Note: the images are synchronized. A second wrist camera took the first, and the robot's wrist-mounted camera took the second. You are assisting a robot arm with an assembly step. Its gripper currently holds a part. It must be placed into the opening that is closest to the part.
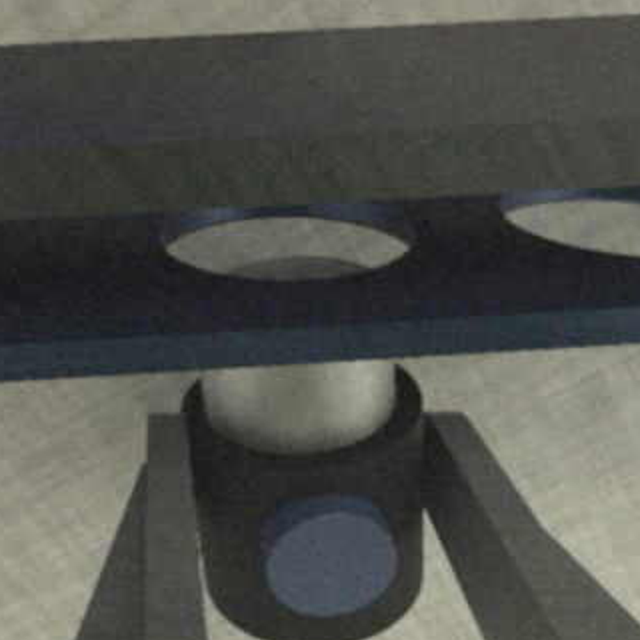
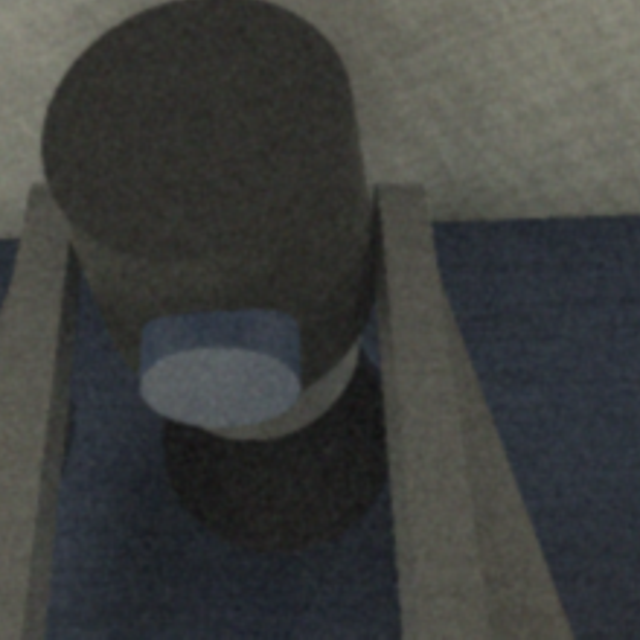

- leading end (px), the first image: (290, 292)
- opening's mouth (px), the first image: (285, 261)
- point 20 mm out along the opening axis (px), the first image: (283, 439)
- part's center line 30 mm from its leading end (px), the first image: (308, 523)
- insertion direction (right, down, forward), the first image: [-0.04, -0.89, -0.45]
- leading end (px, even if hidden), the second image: (259, 339)
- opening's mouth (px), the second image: (277, 421)
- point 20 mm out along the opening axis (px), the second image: (265, 316)
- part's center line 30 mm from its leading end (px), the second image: (209, 162)
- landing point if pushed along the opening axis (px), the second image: (262, 368)
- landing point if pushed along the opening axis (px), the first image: (291, 240)
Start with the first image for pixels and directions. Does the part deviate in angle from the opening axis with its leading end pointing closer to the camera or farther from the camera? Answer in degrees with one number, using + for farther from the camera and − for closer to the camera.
-0.7
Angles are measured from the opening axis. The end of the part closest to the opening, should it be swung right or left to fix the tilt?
It should be swung right.
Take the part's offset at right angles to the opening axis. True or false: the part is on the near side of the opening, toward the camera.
False
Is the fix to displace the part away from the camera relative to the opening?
No
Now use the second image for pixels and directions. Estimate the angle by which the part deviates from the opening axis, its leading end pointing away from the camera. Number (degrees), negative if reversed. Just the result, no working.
-0.5
